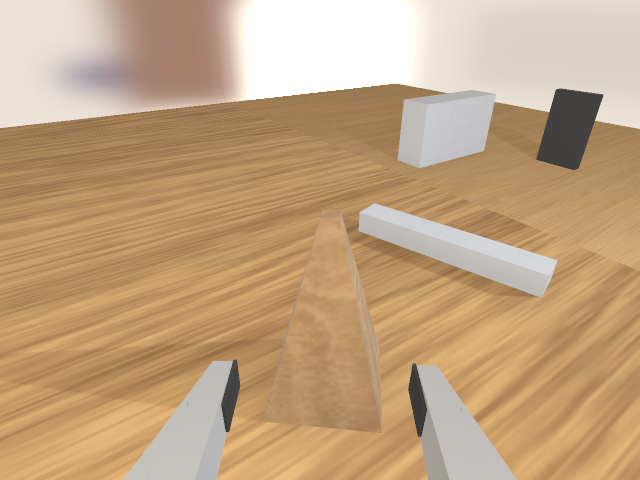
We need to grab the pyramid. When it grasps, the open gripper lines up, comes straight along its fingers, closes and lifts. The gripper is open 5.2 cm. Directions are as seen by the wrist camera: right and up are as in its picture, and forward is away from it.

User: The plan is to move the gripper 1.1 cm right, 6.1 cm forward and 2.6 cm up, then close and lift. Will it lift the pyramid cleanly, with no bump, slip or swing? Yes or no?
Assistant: Yes
